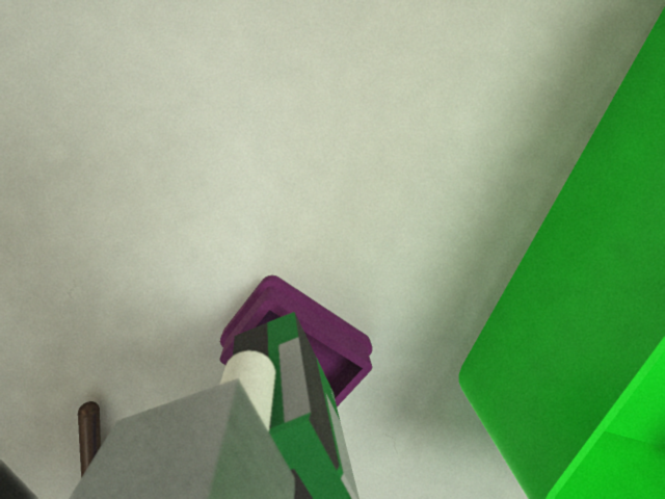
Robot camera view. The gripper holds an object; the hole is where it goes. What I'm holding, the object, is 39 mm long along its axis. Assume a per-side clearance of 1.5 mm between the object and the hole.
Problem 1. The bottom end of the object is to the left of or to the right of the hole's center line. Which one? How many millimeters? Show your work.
Leading end at (287,364), hole at (298,363)
Gap along the axis ≈ 4.3 mm
Pushed straight in, it lands at (287,355)
Its miss has a component of 10.7 px to the left
Scale that way ≈ 3.07 px/mm
Offset = 10.7 / 3.07 = 3.5 mm
Answer: Left, 3.5 mm
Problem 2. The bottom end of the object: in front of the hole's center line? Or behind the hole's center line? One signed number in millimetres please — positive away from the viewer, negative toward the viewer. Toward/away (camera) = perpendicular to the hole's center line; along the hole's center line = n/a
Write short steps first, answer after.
Leading end at (287,364), hole at (298,363)
Gap along the axis ≈ 4.3 mm
Pushed straight in, it lands at (287,355)
Its miss has a component of 7.7 px toward the viewer
Scale that way ≈ 2.58 px/mm
Offset = 7.7 / 2.58 = 3.0 mm
Answer: -3.0
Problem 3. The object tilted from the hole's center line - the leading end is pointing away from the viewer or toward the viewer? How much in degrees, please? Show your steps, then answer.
Leading end at (287,364)
30 mm back along its center line: (295,448)
If it were straight, that would be at (282,443)
The difference has a component of 6.2 px away from the viewer
At about 3.22 px/mm, that's 6.2 / 3.22 = 1.9 mm
Its tail end leans asin(1.9 / 30) = 4° that way, so its leading end points toward the viewer
Answer: Toward, 4°
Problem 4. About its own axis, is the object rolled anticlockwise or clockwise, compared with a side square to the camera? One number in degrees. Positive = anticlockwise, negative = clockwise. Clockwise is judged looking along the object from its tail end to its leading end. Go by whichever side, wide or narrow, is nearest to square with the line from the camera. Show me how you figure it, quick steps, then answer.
Across its leading end, its midline runs from (261,374) to (312,353)
Square to the camera, that would run from (259,368) to (313,360)
So it's rolled about 18° anticlockwise
Answer: 18
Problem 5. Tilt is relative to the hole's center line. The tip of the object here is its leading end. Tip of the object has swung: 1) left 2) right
1
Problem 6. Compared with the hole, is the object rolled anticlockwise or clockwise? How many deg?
Clockwise, 32°
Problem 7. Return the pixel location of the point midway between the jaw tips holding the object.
(290,443)
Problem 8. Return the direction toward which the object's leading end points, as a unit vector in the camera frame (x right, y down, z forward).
[-0.18, -0.39, 0.90]
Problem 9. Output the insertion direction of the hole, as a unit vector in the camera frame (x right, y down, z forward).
[-0.08, -0.33, 0.94]
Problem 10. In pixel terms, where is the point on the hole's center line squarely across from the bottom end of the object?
(297,372)
